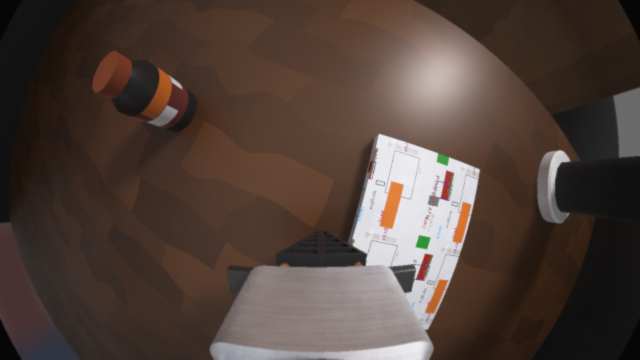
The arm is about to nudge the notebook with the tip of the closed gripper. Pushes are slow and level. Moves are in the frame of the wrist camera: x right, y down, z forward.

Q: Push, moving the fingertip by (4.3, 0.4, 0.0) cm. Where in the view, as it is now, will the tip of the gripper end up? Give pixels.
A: (376, 242)

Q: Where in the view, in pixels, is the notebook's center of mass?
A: (409, 245)

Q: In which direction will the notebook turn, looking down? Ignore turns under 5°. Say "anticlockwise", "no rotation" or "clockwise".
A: no rotation
